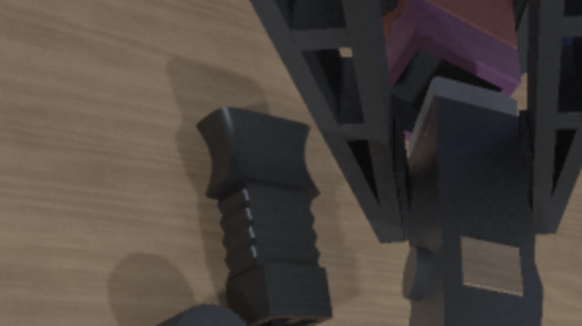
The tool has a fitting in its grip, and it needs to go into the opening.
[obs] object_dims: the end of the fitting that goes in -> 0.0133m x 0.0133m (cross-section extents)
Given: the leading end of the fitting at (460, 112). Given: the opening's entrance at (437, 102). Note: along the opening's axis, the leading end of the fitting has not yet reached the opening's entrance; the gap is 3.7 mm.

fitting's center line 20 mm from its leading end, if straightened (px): (465, 204)
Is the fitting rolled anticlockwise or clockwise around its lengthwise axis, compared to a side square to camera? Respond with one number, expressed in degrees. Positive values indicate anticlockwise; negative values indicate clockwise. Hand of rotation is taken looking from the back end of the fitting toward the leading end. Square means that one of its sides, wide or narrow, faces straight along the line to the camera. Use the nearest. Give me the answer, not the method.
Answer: -21
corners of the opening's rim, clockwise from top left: (419, 46), (503, 88), (453, 152), (372, 116)
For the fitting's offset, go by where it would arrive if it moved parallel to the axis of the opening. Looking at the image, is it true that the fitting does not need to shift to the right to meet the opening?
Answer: Yes
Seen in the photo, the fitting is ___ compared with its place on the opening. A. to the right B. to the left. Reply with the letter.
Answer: A
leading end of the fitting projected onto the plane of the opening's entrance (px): (459, 96)
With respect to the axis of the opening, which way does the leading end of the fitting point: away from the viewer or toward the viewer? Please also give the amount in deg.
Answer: 0°
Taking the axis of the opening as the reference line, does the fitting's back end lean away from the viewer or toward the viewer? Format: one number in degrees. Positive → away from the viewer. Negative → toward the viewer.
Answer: 0
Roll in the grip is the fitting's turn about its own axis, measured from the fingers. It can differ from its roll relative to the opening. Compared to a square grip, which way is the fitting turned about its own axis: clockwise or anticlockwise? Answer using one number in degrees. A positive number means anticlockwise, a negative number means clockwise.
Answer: -21
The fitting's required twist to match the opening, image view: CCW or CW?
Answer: CW
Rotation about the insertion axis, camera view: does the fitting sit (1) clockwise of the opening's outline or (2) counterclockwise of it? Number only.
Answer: 2
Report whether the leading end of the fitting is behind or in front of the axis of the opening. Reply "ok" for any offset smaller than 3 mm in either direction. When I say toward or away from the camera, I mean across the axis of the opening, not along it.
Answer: ok
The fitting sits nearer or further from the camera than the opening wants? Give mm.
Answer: Nearer, 1.0 mm.
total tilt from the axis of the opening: 0°
